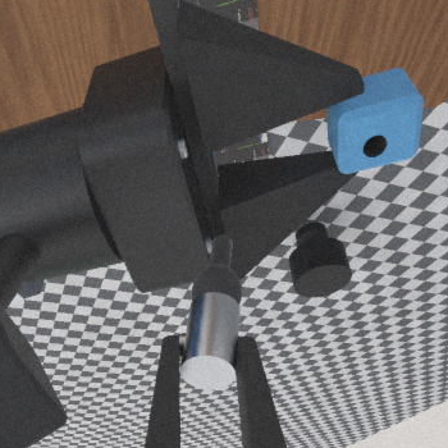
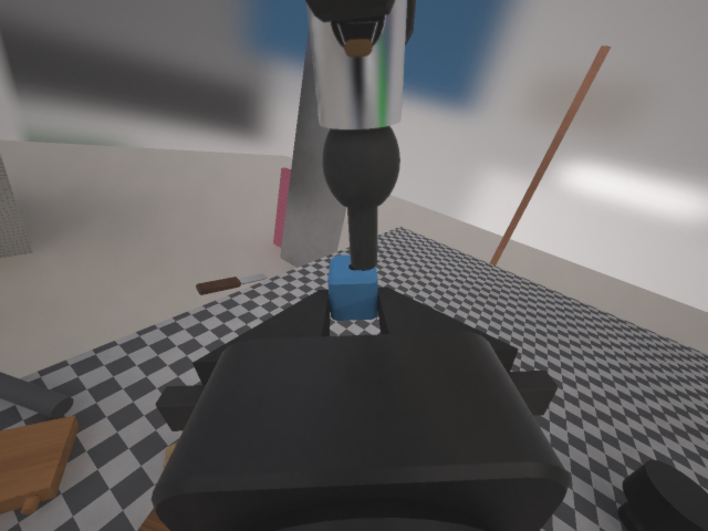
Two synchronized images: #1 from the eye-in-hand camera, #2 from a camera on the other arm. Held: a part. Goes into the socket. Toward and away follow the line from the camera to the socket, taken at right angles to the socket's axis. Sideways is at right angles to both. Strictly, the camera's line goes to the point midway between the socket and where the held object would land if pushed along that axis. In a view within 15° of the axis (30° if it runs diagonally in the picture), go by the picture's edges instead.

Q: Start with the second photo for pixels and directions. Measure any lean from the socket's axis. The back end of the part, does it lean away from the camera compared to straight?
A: No

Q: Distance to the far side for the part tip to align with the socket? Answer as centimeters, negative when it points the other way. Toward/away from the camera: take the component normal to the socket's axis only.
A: +4.70

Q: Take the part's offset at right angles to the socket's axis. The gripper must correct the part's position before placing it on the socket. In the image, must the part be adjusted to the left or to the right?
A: To the left

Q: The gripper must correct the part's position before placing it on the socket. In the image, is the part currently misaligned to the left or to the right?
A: To the right
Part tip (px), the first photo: (222, 242)
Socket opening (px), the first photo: (375, 146)
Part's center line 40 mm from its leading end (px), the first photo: (210, 350)
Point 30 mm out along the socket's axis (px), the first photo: (403, 205)
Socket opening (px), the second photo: (356, 266)
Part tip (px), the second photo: (364, 263)
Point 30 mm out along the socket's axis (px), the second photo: (354, 192)
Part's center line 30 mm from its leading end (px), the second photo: (359, 98)
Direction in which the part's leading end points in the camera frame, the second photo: [0.04, 0.81, 0.59]
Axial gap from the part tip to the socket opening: 2.67 cm
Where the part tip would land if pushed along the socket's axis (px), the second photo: (365, 354)
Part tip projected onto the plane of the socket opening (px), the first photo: (217, 189)

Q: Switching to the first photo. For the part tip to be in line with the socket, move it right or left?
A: Right

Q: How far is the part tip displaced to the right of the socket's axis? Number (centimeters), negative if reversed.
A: -4.67
